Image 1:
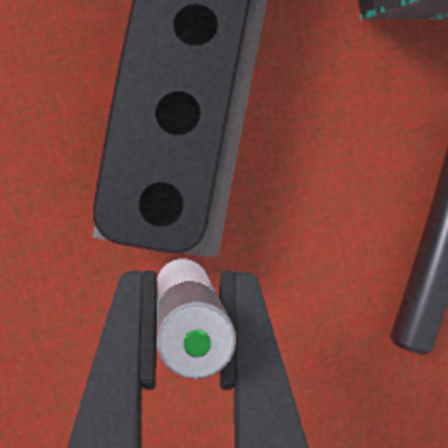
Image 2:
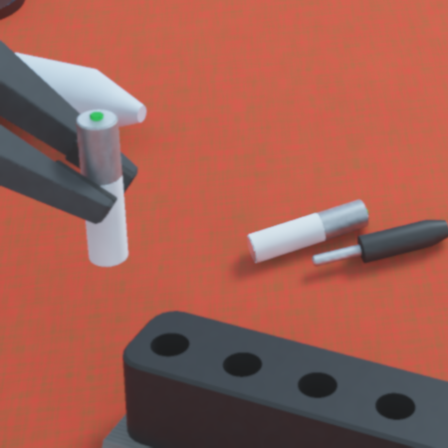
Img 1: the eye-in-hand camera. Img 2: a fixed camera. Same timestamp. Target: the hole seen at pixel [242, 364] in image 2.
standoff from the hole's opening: 32.4 mm
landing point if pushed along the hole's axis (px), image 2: (114, 349)

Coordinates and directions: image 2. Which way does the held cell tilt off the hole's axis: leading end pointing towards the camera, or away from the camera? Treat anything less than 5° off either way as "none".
none

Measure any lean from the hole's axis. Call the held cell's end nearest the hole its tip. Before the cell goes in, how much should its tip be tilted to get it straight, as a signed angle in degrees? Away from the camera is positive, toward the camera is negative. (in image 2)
-3°
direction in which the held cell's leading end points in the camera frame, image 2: [-0.07, 0.86, 0.51]
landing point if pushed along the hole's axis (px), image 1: (183, 262)

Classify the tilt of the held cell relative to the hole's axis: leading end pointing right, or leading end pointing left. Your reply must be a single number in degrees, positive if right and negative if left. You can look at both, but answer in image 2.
1
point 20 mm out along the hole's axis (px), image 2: (242, 308)
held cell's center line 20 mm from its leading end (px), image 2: (103, 196)
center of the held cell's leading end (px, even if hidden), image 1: (182, 284)
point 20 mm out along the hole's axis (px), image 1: (176, 103)
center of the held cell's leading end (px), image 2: (108, 256)
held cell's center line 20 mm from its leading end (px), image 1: (187, 304)

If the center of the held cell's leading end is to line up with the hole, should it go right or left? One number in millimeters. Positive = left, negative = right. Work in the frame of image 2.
-36.3

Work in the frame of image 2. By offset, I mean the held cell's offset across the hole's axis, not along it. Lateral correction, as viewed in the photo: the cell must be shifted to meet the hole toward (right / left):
Right

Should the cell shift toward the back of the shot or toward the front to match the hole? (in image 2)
Toward the front
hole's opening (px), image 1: (177, 113)
